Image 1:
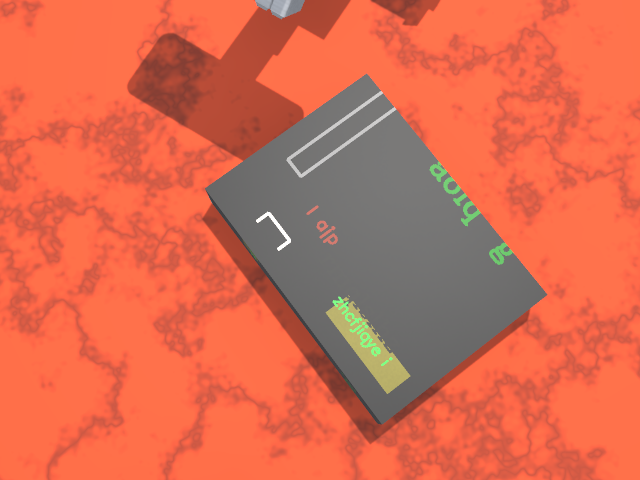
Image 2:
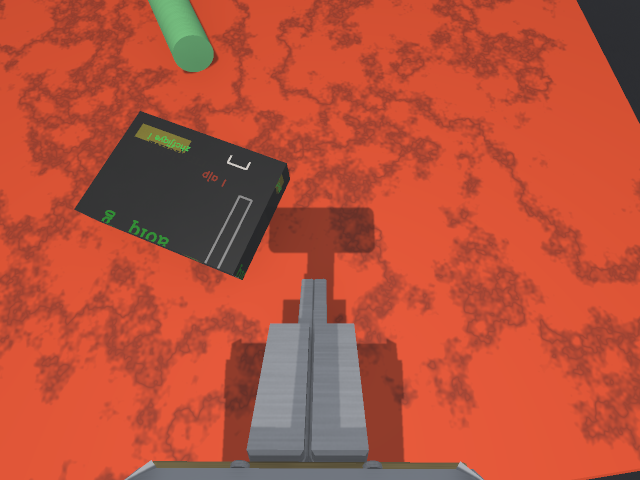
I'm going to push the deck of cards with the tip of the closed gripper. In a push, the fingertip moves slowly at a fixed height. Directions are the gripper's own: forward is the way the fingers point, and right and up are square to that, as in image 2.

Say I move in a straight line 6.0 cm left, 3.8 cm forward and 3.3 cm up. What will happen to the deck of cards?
It slides along with almost no turn.

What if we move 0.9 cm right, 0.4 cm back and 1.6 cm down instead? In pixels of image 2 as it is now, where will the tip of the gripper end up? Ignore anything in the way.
(331, 315)

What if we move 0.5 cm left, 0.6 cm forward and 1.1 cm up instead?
(303, 266)
